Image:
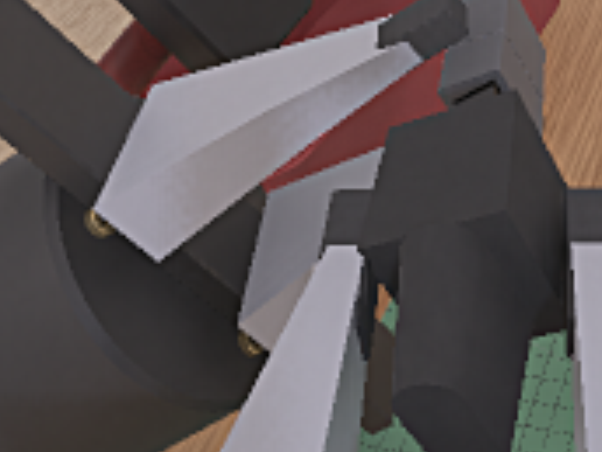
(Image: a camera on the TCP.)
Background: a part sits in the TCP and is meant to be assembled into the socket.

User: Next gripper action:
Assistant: Move the part 2 mm to the far side. Then push it straight in.
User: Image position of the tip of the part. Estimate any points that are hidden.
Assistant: (489, 123)
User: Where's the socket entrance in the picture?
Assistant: (490, 118)
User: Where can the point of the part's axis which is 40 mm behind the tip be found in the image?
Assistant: (458, 379)
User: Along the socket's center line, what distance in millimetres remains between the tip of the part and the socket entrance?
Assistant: 3 mm
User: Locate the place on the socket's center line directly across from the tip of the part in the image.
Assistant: (488, 132)
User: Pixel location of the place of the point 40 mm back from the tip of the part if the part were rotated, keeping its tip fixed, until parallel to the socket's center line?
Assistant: (458, 379)
